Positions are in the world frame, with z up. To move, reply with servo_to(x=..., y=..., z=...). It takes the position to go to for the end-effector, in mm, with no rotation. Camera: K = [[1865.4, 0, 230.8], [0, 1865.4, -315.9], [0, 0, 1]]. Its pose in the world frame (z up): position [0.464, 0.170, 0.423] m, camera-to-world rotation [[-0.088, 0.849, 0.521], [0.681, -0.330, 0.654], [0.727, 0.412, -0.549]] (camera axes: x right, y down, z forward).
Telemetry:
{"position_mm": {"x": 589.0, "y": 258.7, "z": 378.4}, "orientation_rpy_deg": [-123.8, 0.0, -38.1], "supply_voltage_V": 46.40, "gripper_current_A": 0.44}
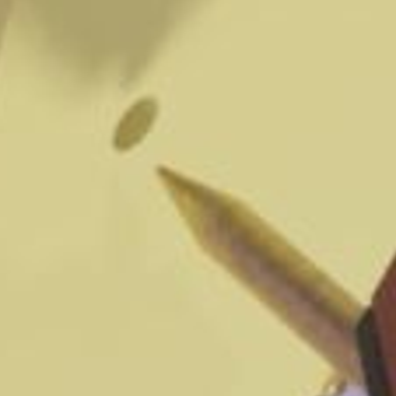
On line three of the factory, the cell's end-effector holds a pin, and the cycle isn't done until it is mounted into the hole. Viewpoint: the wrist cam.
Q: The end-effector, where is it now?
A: {"x": 589.0, "y": 258.7, "z": 378.4}
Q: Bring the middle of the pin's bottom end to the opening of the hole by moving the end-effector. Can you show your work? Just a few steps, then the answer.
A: Now at {"x": 589.0, "y": 258.7, "z": 378.4}
Move by {"x": 2.1, "y": 3.9, "z": -6.6}
x: 589.0 + 2.1 = 591.1
y: 258.7 + 3.9 = 262.6
z: 378.4 - 6.6 = 371.8
Answer: servo_to(x=591.1, y=262.6, z=371.8)
